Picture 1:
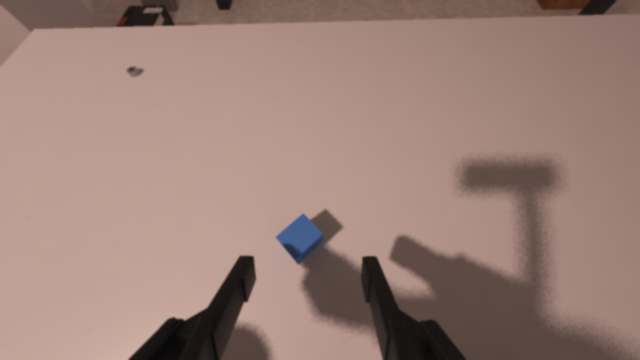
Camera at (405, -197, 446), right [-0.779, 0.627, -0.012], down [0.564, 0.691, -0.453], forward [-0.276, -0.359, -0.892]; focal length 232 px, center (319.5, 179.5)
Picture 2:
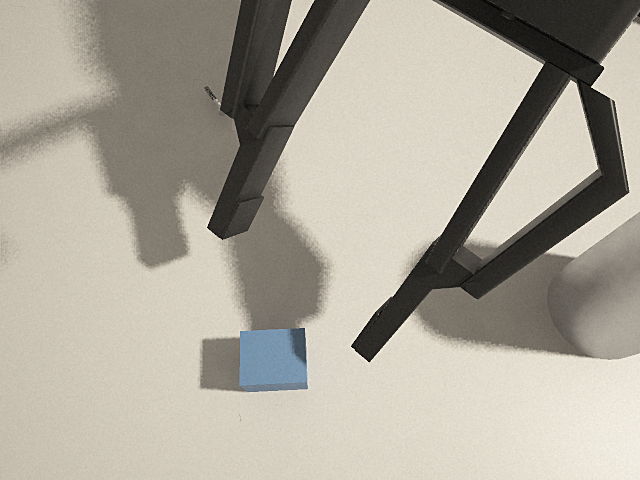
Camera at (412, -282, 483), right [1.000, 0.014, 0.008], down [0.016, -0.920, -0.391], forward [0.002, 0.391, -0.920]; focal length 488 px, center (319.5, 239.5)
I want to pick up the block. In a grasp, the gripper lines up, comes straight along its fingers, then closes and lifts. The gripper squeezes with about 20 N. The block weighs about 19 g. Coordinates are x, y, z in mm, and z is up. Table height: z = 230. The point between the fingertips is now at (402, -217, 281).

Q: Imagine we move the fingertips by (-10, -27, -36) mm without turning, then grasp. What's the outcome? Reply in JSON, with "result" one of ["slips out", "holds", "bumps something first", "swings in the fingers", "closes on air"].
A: {"result": "holds"}

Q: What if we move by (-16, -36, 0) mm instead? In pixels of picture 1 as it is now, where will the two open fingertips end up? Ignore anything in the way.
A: (248, 213) and (343, 213)

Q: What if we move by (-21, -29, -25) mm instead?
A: (266, 225) and (351, 226)

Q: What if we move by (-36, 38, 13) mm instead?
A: (334, 277) and (452, 278)
